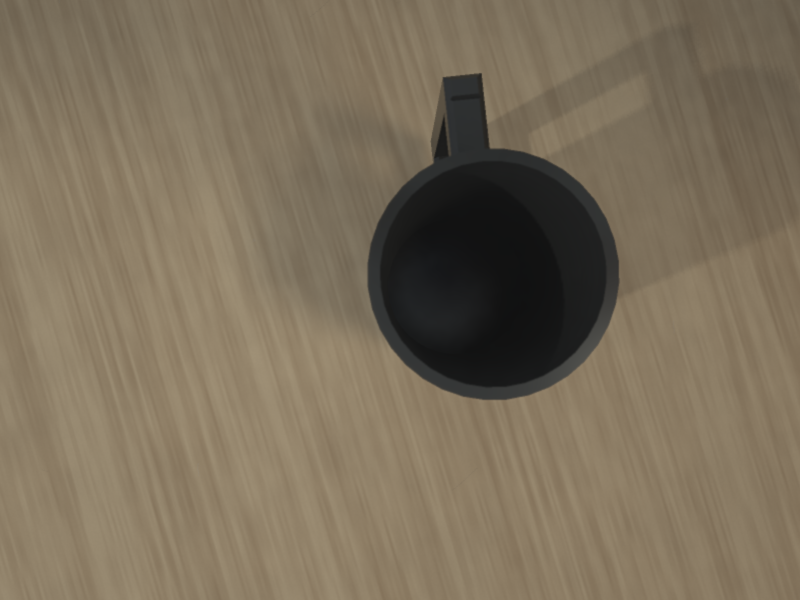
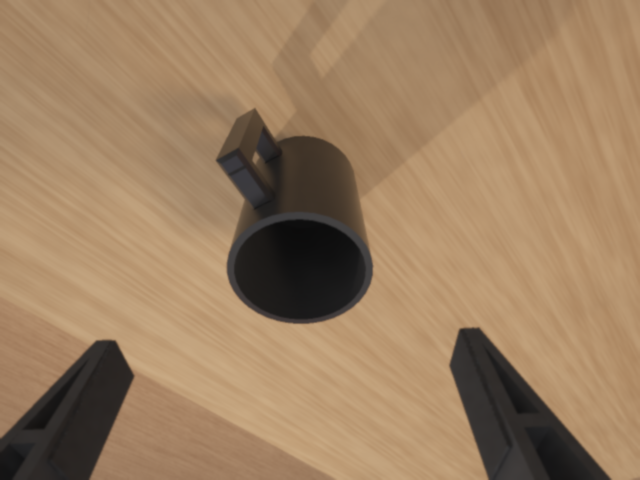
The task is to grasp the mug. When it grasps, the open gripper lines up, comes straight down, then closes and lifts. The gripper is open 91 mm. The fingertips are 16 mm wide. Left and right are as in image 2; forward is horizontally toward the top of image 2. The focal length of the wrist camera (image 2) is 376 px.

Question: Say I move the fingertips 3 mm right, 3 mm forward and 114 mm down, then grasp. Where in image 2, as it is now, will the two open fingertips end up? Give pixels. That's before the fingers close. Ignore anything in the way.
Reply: [217, 169] and [392, 163]

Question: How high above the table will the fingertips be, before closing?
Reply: 44 mm

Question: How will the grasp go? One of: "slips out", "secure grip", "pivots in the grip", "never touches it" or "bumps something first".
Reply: secure grip
